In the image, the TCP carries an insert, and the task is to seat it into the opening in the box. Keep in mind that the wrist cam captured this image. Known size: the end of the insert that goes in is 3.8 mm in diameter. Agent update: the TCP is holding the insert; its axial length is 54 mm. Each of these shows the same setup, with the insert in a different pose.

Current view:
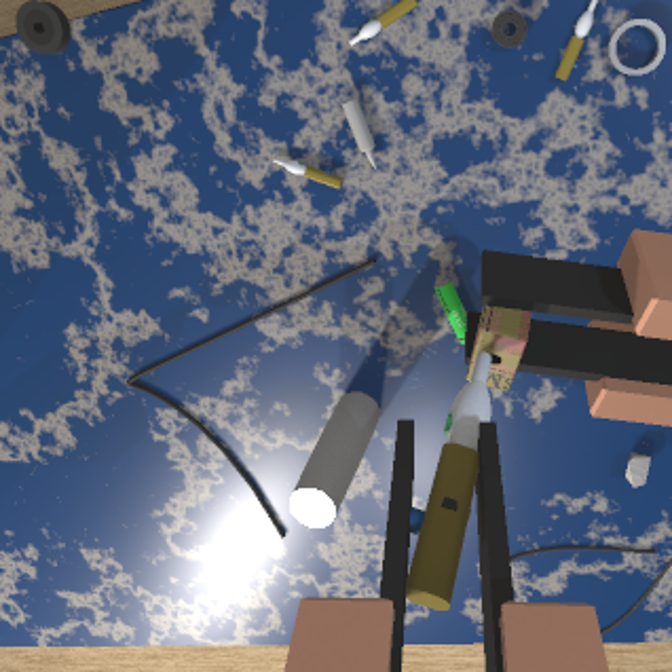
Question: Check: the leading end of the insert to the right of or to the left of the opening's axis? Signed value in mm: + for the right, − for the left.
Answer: -3
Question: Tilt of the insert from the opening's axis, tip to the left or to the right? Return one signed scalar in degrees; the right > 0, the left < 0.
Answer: 1
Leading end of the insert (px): (484, 356)
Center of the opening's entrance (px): (494, 359)
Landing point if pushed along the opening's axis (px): (484, 355)

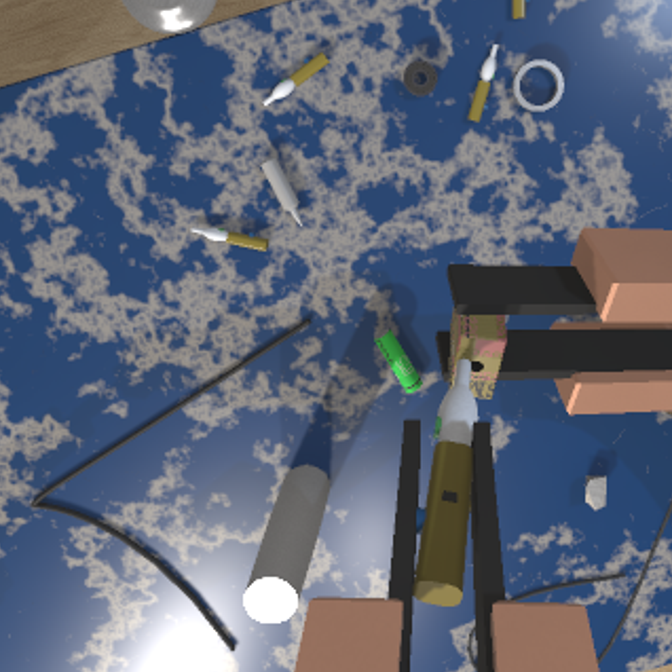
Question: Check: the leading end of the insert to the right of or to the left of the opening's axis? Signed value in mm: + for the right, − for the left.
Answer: -3
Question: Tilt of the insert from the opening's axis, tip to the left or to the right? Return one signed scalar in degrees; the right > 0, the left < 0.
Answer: 5
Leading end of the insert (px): (464, 363)
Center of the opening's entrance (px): (475, 366)
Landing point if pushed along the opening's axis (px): (464, 362)

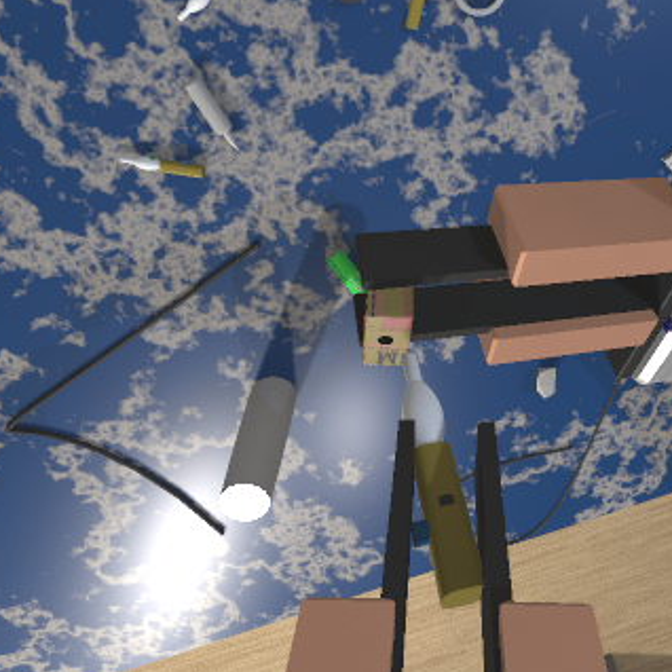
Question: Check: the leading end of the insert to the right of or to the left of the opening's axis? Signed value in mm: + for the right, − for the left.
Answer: 6
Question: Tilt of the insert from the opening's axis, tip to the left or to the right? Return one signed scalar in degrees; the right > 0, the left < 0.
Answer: -11
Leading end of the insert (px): (409, 357)
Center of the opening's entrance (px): (385, 340)
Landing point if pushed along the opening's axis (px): (409, 344)

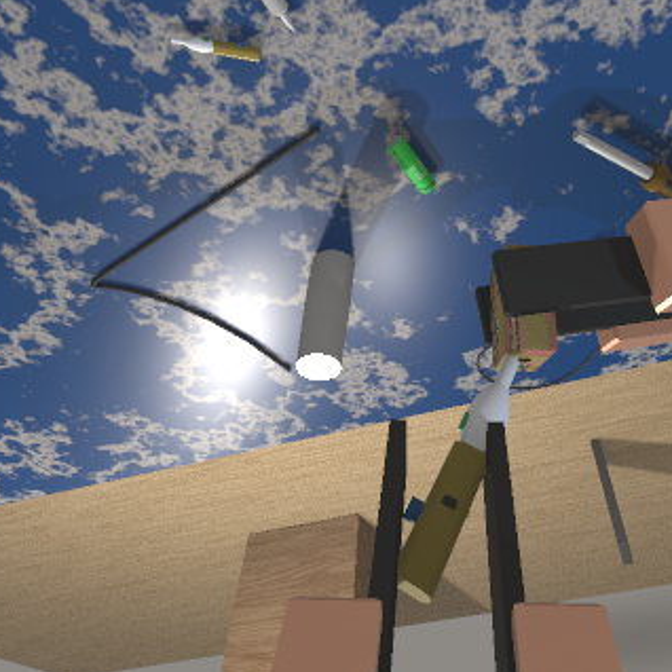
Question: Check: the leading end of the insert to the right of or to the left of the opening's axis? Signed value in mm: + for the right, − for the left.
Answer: -3
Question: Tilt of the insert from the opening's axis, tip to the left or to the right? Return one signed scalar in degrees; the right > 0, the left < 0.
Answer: 22
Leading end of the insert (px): (512, 360)
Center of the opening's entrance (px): (523, 360)
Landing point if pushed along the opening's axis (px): (512, 355)

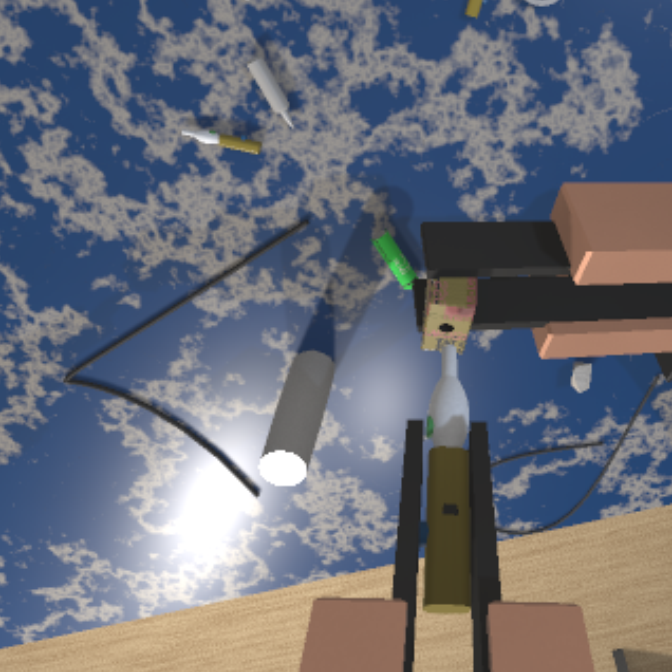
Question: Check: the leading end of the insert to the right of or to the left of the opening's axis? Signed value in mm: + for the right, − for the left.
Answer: 1
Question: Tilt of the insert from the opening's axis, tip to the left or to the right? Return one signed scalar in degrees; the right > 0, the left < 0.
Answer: -2
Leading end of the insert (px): (449, 348)
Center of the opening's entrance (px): (446, 328)
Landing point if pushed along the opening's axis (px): (450, 324)

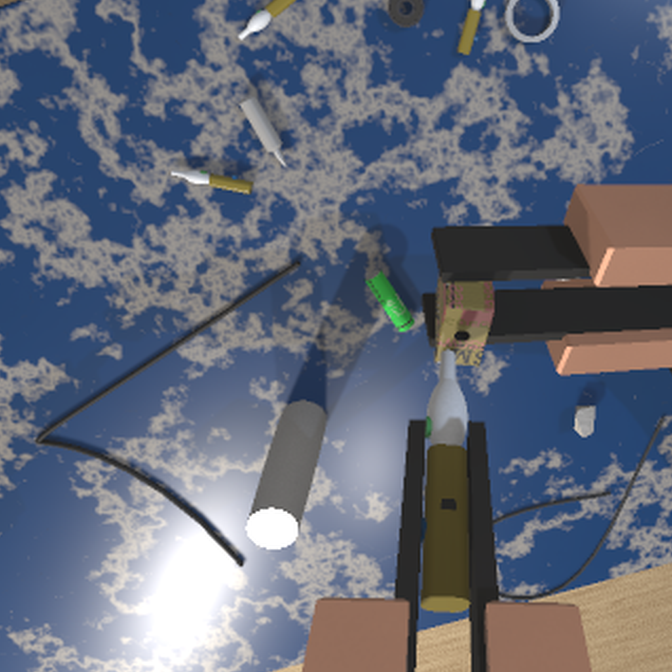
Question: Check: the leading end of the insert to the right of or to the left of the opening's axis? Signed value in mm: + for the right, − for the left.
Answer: -4
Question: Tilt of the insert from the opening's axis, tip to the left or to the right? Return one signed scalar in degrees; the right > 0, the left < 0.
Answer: 0
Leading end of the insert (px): (447, 354)
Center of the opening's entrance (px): (462, 336)
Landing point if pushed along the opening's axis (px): (447, 354)

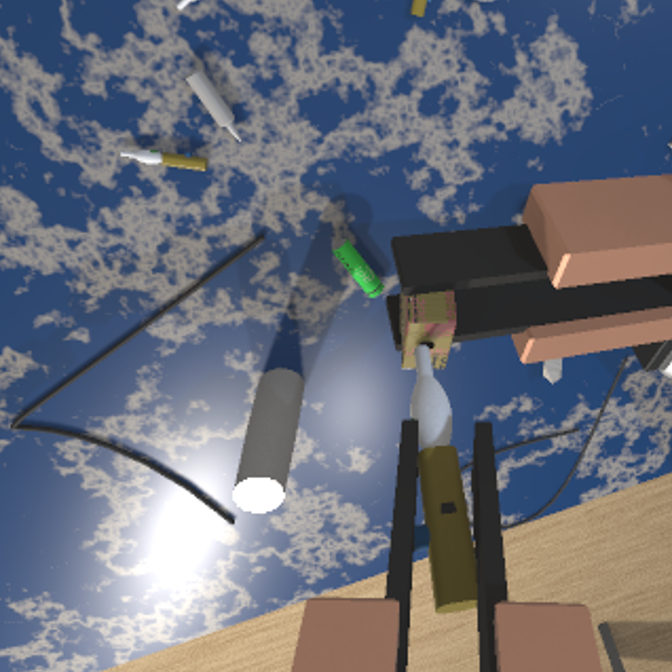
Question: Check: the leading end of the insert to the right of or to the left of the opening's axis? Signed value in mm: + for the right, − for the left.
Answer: -1
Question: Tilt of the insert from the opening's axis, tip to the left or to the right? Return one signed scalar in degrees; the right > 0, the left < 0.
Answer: -5
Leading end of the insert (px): (421, 349)
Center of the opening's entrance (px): (426, 345)
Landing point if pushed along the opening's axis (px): (421, 345)

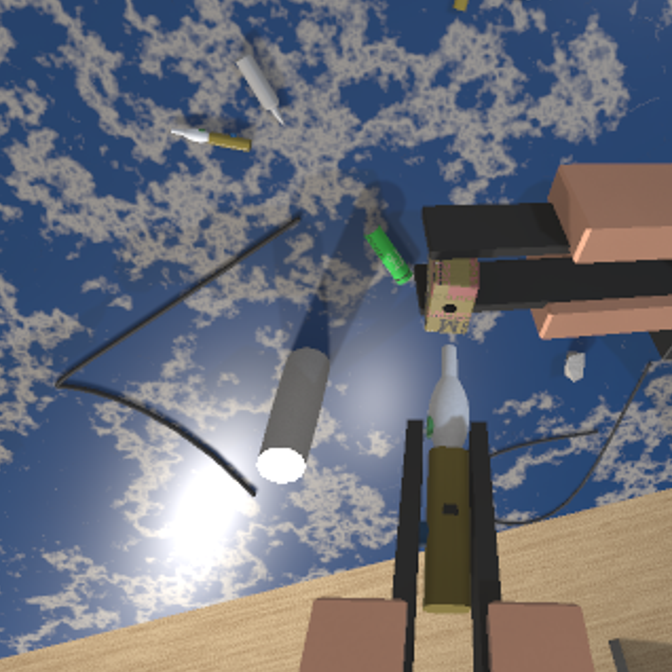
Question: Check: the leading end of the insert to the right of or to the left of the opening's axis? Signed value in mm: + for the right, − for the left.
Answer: 0
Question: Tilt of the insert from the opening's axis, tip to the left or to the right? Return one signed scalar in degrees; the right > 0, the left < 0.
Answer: 0
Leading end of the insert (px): (449, 348)
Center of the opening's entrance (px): (449, 308)
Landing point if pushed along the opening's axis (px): (449, 308)
